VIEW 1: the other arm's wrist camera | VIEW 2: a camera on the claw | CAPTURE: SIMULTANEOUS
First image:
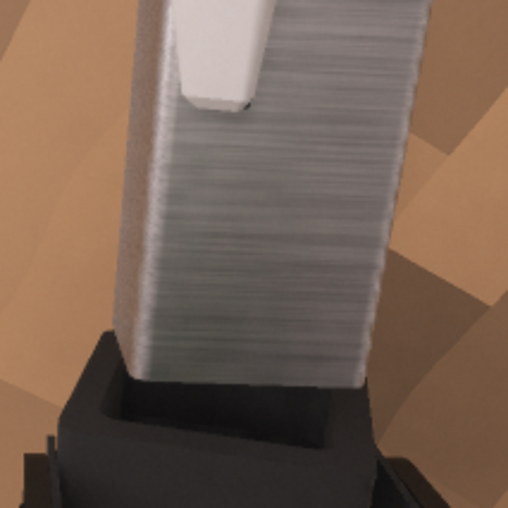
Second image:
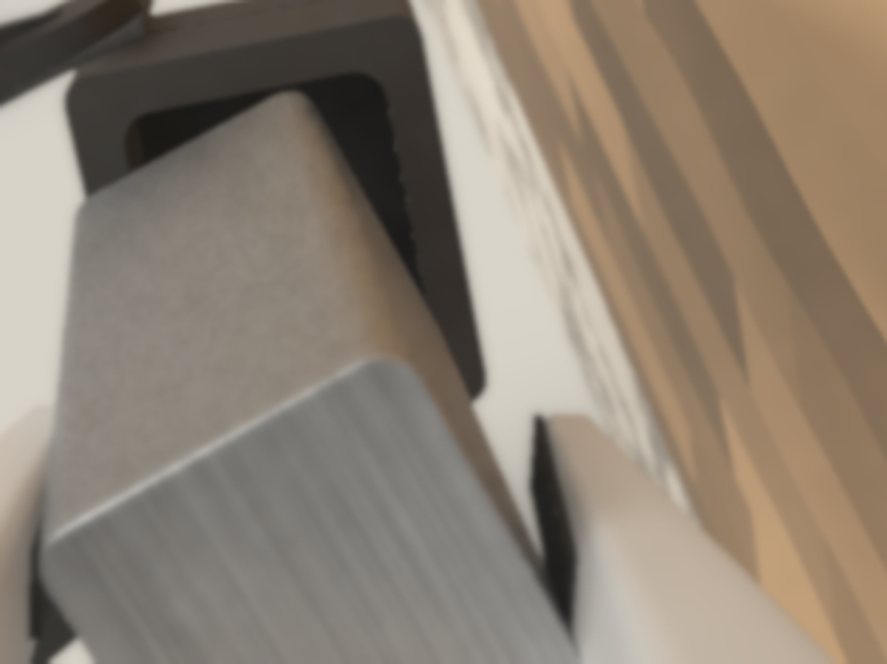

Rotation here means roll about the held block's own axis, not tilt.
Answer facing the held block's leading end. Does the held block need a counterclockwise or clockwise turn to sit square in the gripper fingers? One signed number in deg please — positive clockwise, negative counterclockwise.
-30
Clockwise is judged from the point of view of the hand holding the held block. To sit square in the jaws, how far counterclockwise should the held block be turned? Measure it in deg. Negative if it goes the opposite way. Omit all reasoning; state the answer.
-30
